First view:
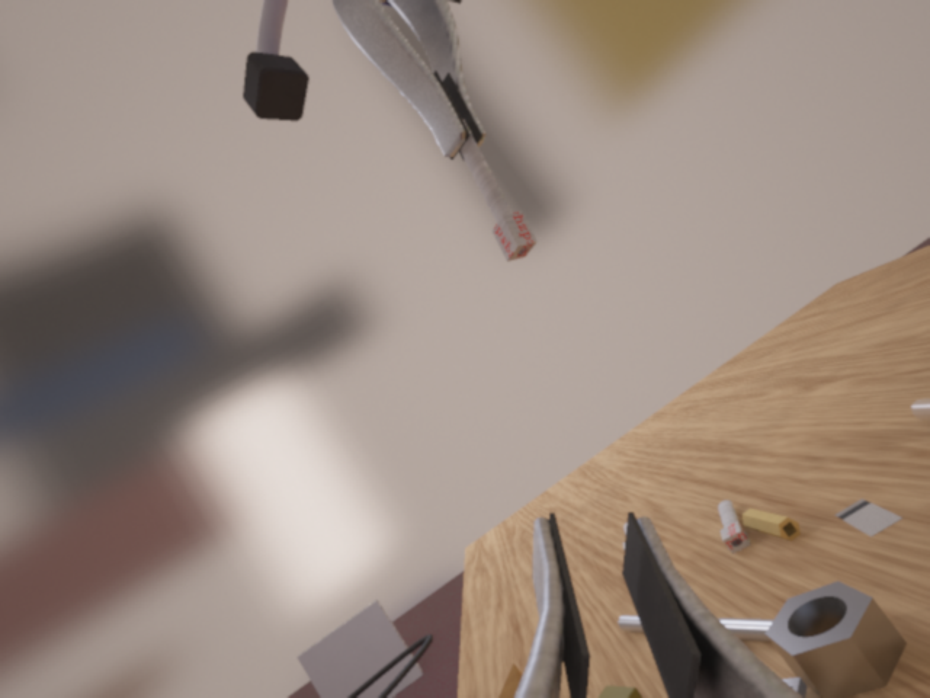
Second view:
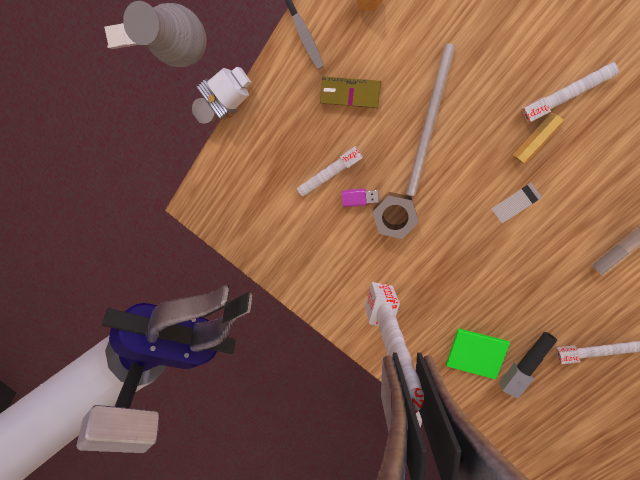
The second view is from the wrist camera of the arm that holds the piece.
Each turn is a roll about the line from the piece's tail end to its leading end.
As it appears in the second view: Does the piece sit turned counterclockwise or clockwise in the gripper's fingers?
Clockwise
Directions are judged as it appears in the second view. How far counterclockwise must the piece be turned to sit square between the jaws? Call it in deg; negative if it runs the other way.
13
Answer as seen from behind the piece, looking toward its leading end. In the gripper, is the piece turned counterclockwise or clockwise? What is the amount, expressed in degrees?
Clockwise, 13°
